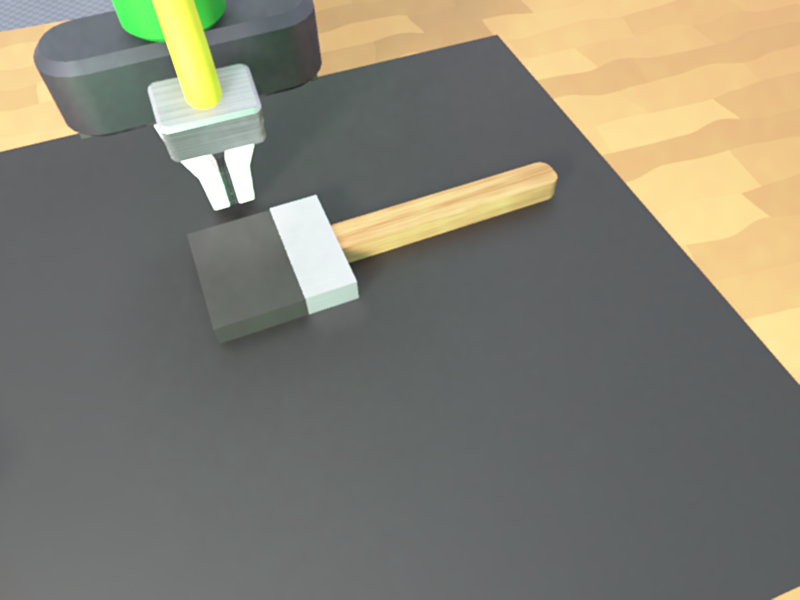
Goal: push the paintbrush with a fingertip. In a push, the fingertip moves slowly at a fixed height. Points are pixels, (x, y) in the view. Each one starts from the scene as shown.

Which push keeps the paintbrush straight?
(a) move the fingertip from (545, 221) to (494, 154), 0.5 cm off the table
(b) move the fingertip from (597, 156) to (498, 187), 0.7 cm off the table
(b)
